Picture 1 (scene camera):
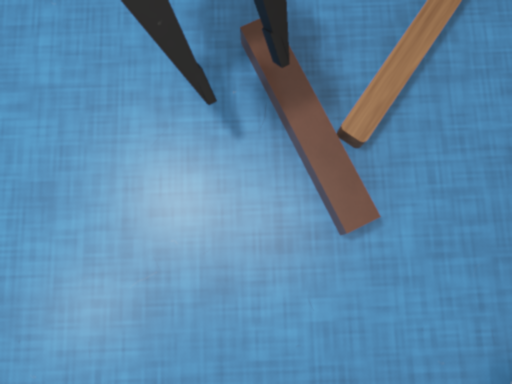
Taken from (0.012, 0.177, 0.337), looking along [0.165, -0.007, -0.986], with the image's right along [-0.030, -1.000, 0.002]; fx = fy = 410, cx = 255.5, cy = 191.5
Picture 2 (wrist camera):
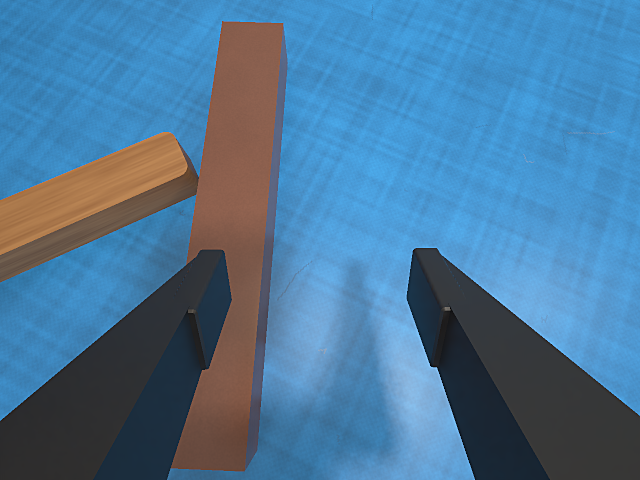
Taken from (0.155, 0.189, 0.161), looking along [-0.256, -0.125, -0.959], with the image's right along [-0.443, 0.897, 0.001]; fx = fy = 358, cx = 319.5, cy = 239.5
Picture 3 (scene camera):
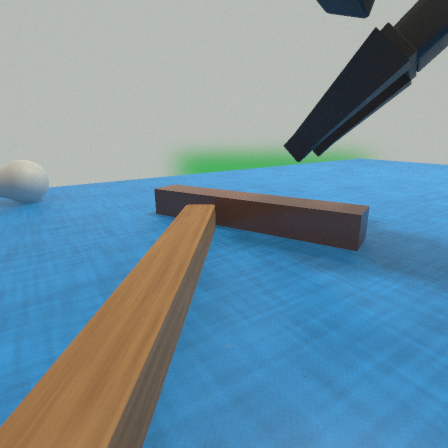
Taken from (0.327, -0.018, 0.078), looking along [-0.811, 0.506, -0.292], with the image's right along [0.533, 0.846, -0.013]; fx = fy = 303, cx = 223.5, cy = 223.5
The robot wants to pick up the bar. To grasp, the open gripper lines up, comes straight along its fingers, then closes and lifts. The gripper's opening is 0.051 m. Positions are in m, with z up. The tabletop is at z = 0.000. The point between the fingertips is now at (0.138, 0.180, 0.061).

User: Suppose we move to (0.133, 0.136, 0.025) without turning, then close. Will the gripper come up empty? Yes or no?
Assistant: No

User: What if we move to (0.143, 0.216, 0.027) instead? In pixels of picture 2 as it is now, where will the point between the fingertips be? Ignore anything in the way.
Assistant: (403, 349)

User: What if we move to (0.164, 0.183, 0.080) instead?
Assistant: (279, 370)

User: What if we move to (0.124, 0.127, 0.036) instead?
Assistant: (209, 192)
